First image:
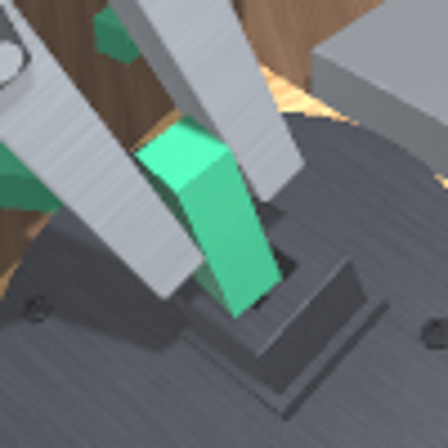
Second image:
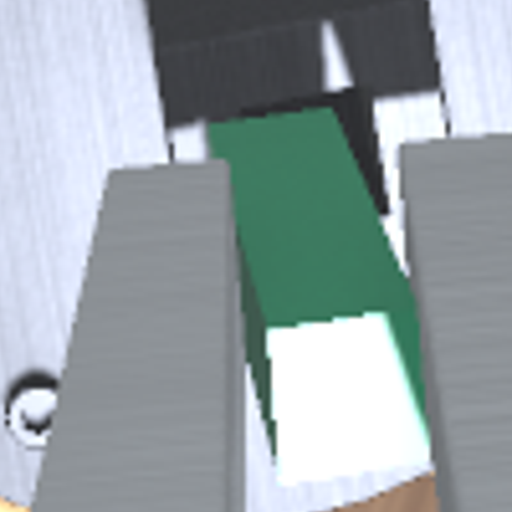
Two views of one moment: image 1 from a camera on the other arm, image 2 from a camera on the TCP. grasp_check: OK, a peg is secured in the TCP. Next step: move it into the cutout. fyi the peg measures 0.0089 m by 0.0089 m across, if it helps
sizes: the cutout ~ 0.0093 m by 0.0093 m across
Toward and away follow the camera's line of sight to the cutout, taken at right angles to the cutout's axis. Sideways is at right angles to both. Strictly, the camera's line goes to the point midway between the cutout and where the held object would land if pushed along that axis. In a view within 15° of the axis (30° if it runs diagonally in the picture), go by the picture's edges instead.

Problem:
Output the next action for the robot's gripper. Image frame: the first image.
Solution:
Swing the peg's tail end 4° left, pivoting on its tip. Twist it 5° counterclockwise, as seen from its tail end. Move the peg 2.8 mm right and 1.0 mm to the far side. Then push it straight in.
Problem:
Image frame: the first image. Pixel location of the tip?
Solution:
(239, 280)
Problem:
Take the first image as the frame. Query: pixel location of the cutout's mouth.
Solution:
(255, 270)
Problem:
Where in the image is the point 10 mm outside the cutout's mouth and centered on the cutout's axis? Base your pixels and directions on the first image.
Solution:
(236, 236)
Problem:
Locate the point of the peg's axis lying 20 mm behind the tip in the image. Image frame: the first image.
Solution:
(204, 202)
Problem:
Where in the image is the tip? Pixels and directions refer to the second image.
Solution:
(274, 179)
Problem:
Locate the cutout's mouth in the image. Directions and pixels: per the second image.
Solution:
(314, 162)
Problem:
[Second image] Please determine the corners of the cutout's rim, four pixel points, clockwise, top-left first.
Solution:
(238, 111), (367, 85), (389, 213), (260, 240)
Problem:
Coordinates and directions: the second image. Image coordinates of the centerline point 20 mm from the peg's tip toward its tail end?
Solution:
(319, 308)
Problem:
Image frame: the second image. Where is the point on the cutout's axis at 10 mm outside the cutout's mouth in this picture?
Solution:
(327, 223)
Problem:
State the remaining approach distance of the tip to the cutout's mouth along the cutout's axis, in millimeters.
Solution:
1.4 mm
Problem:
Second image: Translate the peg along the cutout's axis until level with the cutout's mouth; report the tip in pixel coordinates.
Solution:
(273, 170)
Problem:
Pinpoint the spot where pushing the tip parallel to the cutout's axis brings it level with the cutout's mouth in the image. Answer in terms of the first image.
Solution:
(241, 285)
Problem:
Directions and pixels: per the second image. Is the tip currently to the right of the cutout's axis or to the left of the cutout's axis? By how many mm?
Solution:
3.0 mm left
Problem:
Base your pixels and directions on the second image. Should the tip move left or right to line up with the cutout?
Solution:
Right
